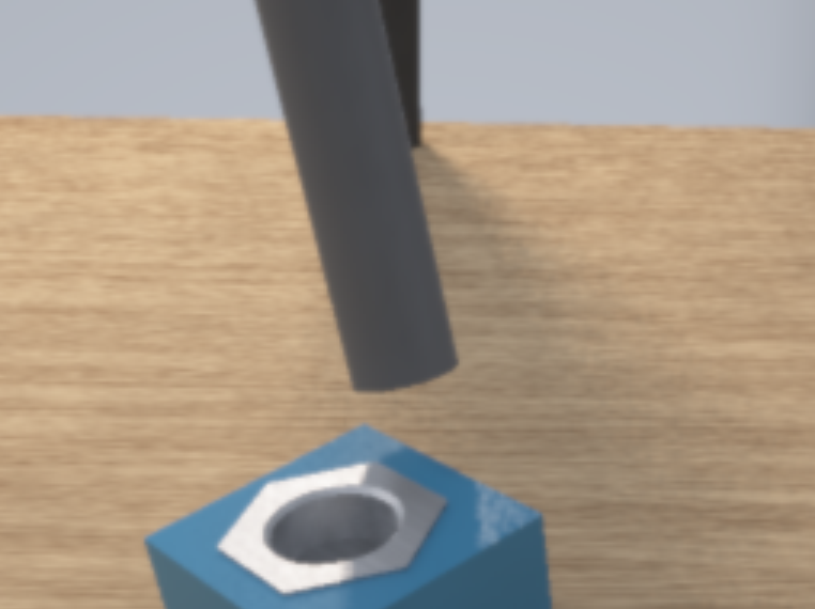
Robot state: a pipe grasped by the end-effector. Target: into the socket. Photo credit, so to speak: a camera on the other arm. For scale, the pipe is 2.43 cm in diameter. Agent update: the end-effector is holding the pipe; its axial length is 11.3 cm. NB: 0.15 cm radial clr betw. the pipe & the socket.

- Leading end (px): (405, 375)
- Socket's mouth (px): (333, 523)
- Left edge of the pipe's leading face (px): (352, 388)
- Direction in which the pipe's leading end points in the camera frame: [0.22, 0.90, 0.38]
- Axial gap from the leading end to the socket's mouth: 14.7 mm
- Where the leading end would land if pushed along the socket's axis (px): (414, 432)
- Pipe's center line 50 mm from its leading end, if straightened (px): (370, 153)
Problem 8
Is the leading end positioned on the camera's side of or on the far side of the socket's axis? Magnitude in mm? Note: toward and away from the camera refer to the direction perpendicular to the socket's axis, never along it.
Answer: Far side, 31.8 mm
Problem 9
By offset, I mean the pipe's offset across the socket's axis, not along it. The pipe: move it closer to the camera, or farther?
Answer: Closer
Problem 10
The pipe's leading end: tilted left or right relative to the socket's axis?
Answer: Right
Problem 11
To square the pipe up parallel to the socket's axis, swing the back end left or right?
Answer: Right
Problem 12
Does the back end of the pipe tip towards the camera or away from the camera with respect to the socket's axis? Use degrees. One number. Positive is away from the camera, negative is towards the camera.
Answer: 14.5
